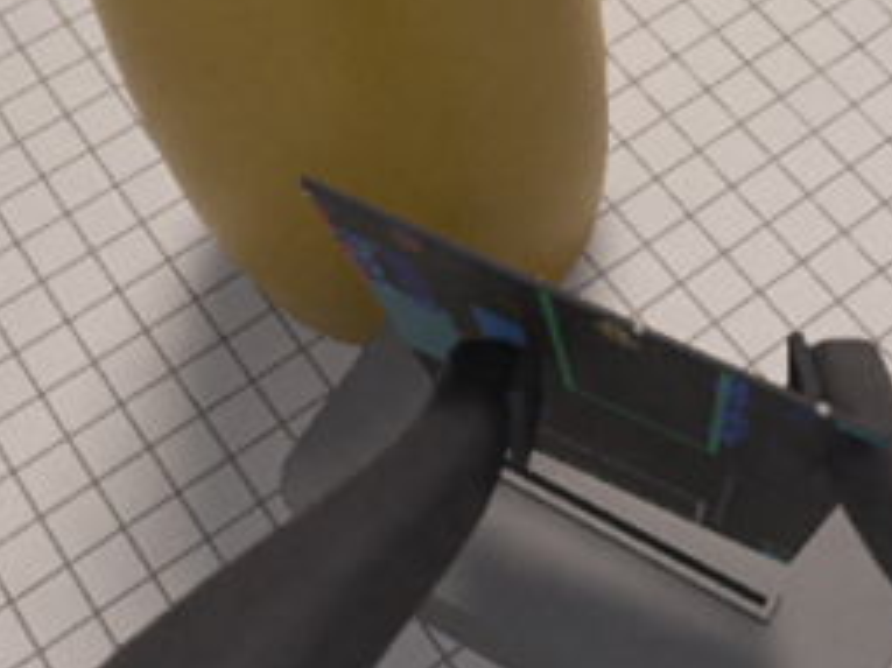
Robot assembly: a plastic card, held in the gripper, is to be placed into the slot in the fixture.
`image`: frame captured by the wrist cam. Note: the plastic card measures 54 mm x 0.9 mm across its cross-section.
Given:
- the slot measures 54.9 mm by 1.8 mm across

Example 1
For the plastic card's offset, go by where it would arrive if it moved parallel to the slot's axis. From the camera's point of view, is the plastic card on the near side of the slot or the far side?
The far side.

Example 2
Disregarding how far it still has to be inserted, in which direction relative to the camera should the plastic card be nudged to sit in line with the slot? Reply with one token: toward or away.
toward

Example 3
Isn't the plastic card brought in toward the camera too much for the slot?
No

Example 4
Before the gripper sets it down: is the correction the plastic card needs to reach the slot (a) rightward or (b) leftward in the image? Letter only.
b

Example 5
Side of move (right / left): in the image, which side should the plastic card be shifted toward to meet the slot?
Left

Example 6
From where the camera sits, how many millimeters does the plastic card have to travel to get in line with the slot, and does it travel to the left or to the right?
2.5 mm, to the left

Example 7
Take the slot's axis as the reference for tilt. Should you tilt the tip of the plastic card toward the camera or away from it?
toward

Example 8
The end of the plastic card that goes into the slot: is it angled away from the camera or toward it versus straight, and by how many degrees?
Away from the camera, 9°

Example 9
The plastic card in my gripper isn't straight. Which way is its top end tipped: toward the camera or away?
Toward the camera.

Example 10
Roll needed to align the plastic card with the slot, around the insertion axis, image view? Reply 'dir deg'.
cw 4

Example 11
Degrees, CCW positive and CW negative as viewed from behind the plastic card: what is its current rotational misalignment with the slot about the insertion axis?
4°

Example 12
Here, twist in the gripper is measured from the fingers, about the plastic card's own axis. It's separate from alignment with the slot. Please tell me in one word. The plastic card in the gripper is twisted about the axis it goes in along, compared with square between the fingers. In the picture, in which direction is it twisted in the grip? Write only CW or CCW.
CW
